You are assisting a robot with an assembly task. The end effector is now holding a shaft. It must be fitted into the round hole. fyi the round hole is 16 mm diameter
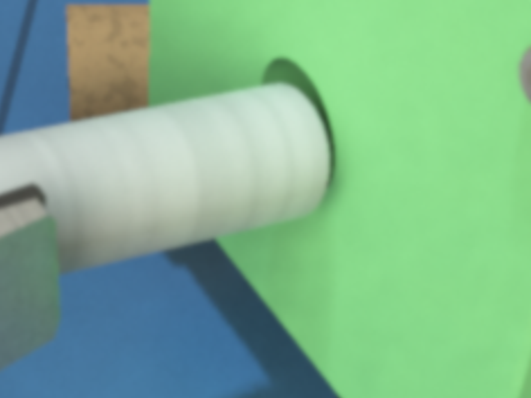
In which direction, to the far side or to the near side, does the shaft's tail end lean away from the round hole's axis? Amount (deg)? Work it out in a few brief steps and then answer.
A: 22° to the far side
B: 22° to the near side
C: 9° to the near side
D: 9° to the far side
If it were straight, the shaft would be seen about 64° from end-on
It's seen about 55° from end-on
Its tail end leans 64 - 55 = 9° to the near side, so its tip points to the far side
Final answer: C

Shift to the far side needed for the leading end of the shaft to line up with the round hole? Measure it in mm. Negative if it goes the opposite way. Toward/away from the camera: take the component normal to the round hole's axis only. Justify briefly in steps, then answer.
Tip at (291, 150), round hole at (296, 126)
Gap along the axis ≈ 2.7 mm
Pushed straight in, it lands at (312, 143)
Its miss has a component of 9.7 px to the near side
Scale that way ≈ 4.05 px/mm
Offset = 9.7 / 4.05 = 2.4 mm
Final answer: 2.4

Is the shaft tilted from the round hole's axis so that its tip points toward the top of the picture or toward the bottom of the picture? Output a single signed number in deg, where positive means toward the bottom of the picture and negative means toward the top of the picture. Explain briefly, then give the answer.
Tip at (291, 150)
30 mm back along its center line: (56, 200)
If it were straight, that would be at (47, 234)
The difference has a component of 28.8 px toward the top of the picture
At about 9.61 px/mm, that's 28.8 / 9.61 = 3.0 mm
Its tail end leans asin(3.0 / 30) = 6° that way, so its tip points toward the bottom of the picture
Final answer: 6
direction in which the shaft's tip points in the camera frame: [0.87, -0.23, 0.44]
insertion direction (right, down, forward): [0.90, -0.33, 0.28]
